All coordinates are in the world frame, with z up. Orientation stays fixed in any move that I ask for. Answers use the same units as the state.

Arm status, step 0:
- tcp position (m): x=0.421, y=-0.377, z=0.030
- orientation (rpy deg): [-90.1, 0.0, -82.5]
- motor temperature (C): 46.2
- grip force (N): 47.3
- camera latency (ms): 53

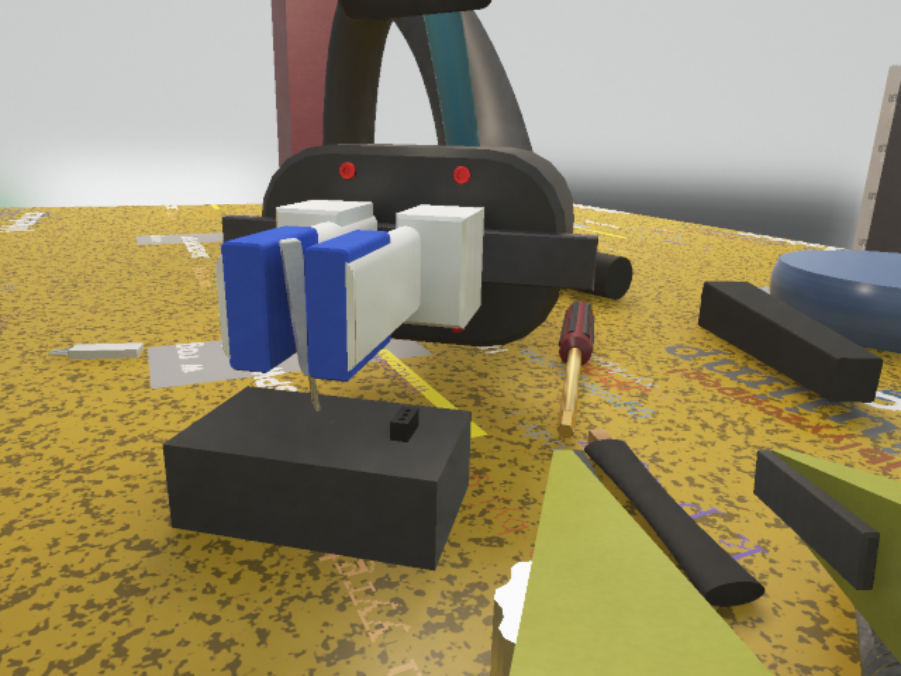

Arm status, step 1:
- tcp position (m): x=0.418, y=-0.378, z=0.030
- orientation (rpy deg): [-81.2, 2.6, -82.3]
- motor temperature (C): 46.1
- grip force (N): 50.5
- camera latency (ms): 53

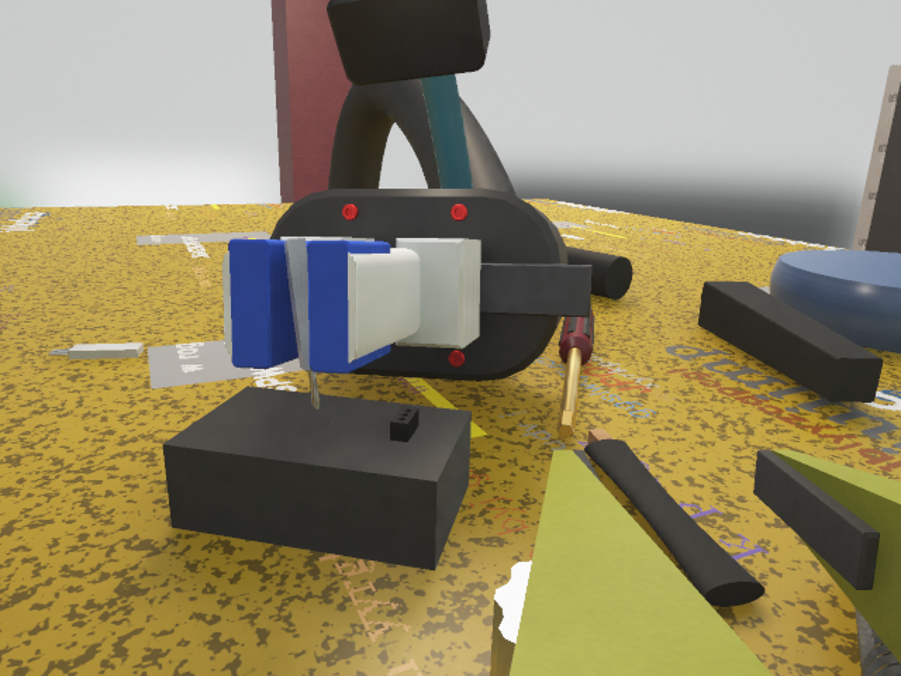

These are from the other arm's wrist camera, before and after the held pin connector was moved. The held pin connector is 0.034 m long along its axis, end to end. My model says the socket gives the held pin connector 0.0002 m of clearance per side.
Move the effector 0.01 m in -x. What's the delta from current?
x=-0.010, y=0.000, z=0.000
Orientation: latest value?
[-81.2, 2.6, -82.3]
